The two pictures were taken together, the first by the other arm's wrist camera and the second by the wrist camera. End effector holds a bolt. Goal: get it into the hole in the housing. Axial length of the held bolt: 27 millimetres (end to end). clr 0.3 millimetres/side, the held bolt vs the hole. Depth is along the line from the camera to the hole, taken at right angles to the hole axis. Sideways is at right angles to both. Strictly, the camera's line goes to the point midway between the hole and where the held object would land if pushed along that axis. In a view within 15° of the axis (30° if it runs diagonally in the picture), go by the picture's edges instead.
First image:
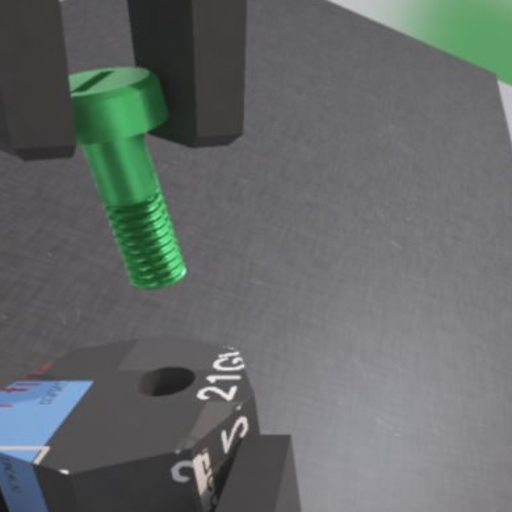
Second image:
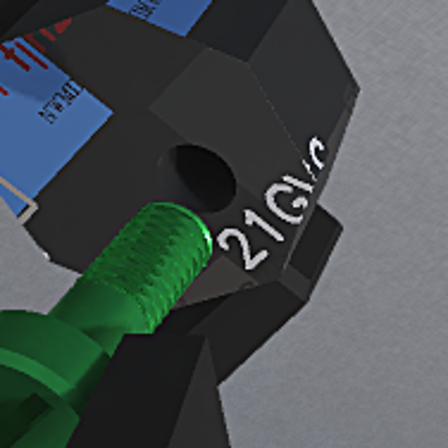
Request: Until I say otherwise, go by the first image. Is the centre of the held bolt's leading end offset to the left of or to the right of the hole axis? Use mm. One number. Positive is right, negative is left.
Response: 2.1
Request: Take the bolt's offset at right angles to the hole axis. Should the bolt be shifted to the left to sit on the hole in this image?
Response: Yes
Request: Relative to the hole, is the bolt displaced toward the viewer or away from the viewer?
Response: Away from the viewer
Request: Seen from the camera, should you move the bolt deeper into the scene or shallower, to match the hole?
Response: Shallower
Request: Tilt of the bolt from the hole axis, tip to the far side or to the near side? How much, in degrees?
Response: 3° to the far side
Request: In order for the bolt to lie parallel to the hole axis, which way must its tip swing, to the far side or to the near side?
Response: near side
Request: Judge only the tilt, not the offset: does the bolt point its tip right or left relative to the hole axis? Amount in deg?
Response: 6° right
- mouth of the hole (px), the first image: (165, 381)
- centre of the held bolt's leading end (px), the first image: (159, 277)
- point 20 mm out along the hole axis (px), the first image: (138, 254)
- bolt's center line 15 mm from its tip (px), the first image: (125, 178)
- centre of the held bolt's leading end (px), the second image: (175, 233)
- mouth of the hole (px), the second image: (196, 179)
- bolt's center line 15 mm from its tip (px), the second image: (94, 330)
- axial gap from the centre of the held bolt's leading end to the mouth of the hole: 14.6 mm
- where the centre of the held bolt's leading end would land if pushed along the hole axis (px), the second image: (225, 154)
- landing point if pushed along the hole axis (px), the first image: (176, 364)
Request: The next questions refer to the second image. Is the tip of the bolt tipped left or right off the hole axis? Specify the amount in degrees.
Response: 6° right
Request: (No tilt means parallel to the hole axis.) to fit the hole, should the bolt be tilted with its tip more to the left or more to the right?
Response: left
